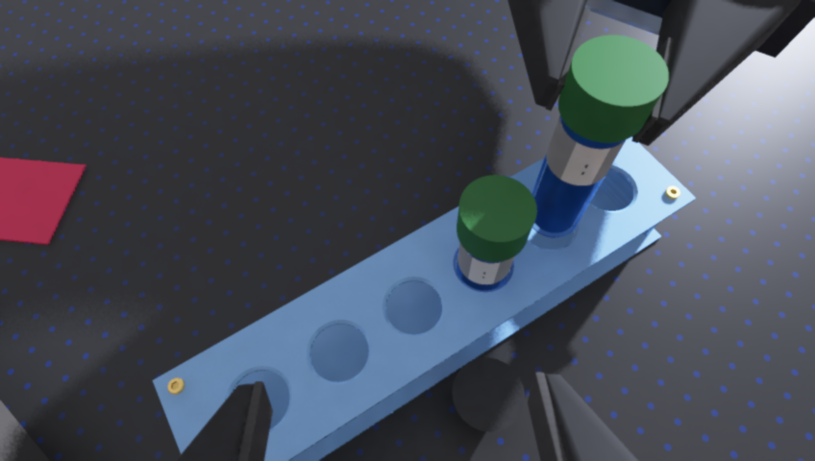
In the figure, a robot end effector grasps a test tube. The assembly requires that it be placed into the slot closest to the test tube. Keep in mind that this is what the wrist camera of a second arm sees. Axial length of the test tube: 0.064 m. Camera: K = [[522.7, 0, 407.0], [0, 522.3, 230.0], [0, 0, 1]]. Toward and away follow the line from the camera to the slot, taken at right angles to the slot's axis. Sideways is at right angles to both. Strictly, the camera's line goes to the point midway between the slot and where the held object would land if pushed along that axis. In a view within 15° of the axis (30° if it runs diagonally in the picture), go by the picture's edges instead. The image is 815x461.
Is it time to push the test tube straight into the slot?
Yes. It's lined up and straight, so slide it straight in.
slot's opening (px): [548, 224]
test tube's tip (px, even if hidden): [551, 215]
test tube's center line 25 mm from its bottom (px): [571, 172]
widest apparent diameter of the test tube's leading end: 48 px
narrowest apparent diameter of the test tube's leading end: 40 px
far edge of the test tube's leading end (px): [559, 198]
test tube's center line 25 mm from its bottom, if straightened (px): [571, 172]
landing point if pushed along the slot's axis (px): [547, 224]
